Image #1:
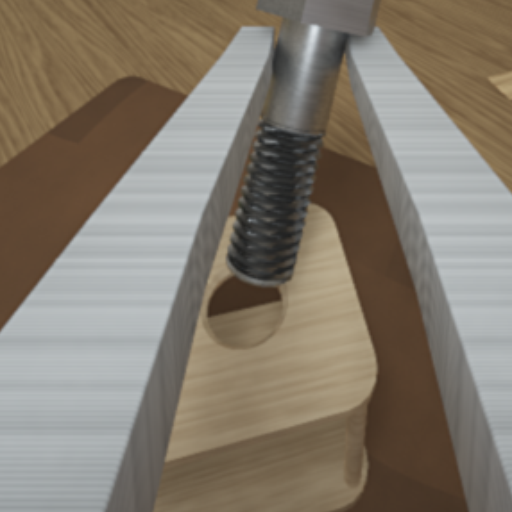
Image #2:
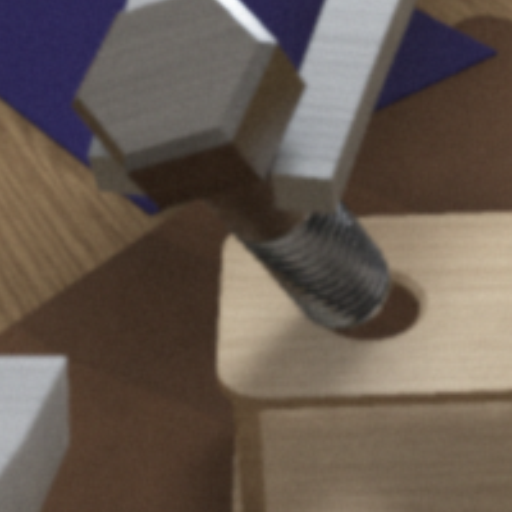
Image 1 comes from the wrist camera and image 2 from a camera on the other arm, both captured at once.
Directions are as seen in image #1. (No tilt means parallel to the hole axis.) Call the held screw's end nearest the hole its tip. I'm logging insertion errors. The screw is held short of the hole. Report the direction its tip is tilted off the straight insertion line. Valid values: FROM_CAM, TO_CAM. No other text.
TO_CAM
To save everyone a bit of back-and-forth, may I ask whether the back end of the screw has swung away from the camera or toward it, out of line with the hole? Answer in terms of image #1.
Away
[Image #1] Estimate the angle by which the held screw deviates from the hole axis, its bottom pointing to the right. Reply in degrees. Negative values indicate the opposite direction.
-18
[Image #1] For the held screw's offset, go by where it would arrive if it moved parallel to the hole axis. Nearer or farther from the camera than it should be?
farther
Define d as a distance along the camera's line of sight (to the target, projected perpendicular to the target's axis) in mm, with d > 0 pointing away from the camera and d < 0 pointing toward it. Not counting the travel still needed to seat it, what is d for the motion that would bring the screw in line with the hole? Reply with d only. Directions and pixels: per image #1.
-4
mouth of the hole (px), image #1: (244, 301)
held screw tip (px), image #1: (258, 267)
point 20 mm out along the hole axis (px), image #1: (240, 253)
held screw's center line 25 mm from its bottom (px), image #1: (280, 176)
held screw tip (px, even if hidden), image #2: (345, 286)
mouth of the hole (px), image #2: (369, 302)
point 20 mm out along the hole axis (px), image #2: (368, 223)
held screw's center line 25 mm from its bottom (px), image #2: (301, 231)
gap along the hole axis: 0.007 m
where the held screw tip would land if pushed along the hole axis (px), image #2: (346, 315)
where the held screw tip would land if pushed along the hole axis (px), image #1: (260, 284)
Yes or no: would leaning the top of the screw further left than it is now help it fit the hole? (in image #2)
no
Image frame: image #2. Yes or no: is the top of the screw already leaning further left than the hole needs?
yes
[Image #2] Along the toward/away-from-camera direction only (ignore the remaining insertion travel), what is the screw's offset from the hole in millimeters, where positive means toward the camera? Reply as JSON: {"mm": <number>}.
{"mm": 4}
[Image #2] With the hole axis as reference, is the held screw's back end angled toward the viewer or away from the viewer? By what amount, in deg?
26 deg toward
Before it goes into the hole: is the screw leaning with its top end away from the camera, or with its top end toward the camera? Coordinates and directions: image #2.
toward
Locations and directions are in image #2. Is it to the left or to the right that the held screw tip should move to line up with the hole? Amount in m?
0.005 m right
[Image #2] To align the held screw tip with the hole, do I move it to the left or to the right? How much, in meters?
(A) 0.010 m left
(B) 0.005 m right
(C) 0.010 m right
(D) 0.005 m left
B
